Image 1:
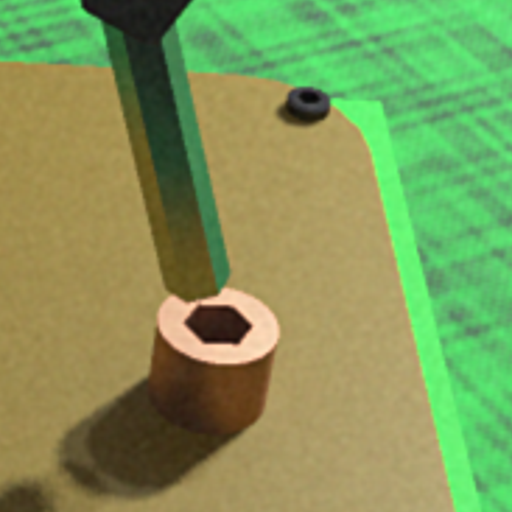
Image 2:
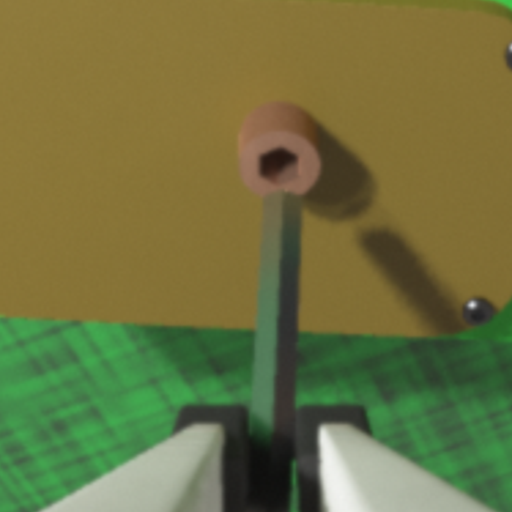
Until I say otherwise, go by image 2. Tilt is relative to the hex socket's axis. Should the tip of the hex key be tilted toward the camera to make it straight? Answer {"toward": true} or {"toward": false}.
{"toward": false}
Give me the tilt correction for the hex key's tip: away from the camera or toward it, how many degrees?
Away from the camera, 17°
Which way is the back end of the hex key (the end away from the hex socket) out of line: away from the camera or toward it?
Away from the camera
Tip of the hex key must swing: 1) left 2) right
1
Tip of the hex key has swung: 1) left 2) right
2
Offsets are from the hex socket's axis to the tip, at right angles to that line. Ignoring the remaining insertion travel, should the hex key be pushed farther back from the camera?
No.
